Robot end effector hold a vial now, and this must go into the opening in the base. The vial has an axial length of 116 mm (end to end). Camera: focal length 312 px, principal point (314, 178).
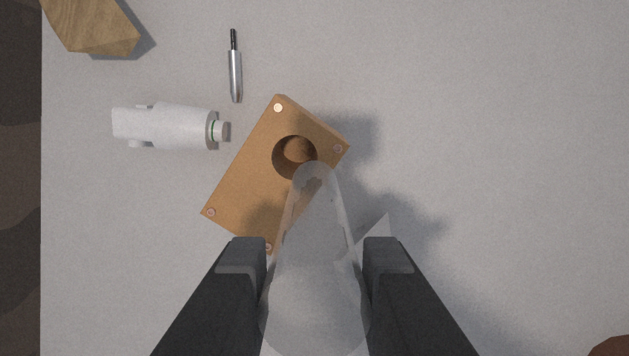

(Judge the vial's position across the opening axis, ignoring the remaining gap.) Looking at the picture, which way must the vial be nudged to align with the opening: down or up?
Up

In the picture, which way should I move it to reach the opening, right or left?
left
